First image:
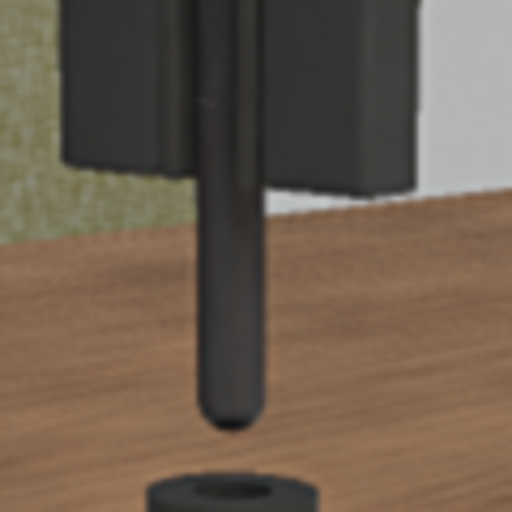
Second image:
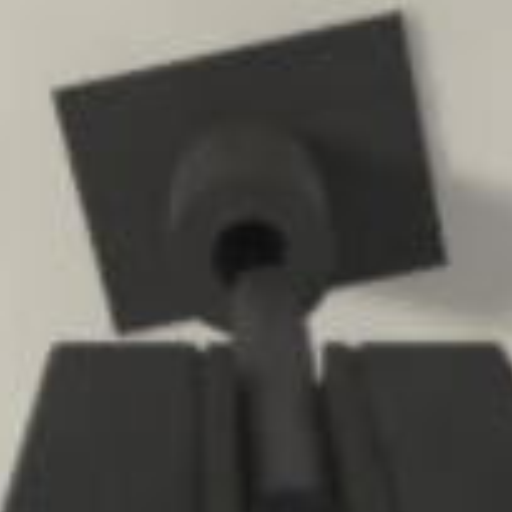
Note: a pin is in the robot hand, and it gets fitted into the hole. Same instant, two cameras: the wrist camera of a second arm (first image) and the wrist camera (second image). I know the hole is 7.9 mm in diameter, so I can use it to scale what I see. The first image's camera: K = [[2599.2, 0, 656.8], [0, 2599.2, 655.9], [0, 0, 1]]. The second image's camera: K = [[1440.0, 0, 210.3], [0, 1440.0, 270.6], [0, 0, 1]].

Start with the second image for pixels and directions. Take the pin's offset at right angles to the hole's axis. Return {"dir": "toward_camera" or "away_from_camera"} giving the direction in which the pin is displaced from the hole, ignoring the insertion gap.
{"dir": "away_from_camera"}
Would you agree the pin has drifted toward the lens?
No
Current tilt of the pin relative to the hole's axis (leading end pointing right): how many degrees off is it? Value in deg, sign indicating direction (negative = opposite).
0.0
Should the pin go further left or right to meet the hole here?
left
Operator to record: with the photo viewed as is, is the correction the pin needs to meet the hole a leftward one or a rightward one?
Leftward
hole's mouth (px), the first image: x=232, y=490
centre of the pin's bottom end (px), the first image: x=231, y=431
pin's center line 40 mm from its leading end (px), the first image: x=231, y=11
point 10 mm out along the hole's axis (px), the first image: x=232, y=389
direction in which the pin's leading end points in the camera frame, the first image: [-0.05, 0.96, 0.28]
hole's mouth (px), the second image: x=251, y=258
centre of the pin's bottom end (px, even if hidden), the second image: x=265, y=290
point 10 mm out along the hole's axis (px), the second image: x=254, y=290
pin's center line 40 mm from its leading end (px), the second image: x=287, y=476
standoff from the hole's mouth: 5.4 mm
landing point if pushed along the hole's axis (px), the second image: x=263, y=272
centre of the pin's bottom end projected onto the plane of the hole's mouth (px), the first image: x=231, y=485
